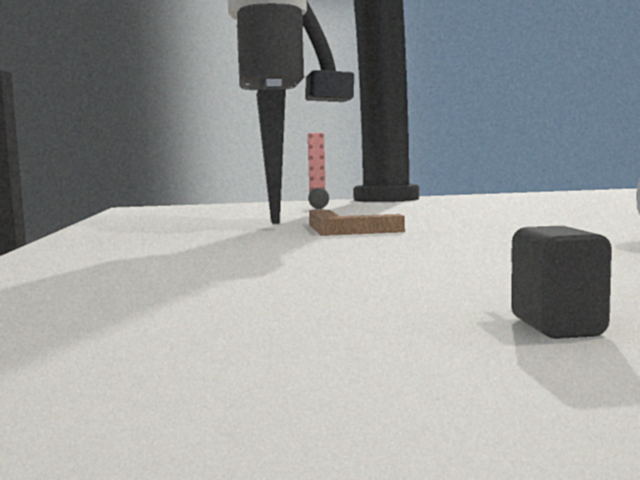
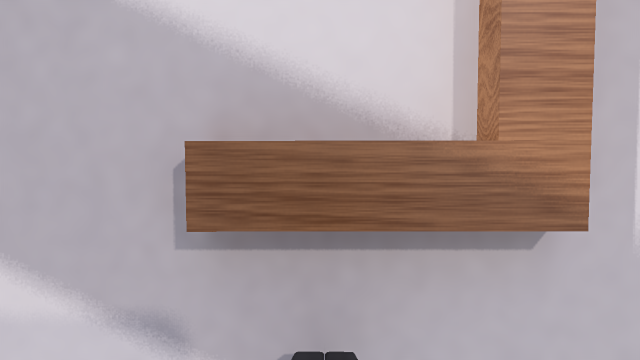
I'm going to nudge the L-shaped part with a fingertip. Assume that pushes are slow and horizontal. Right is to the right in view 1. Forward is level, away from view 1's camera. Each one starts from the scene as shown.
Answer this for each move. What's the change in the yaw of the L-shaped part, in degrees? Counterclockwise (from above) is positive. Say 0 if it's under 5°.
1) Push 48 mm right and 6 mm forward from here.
-15
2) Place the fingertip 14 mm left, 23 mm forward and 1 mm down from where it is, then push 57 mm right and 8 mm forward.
-14
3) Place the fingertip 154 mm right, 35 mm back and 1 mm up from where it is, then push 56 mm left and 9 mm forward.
0
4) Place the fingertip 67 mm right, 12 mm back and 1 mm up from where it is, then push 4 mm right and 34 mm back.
-6
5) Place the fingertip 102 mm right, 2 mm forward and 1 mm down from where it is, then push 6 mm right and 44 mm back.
-24
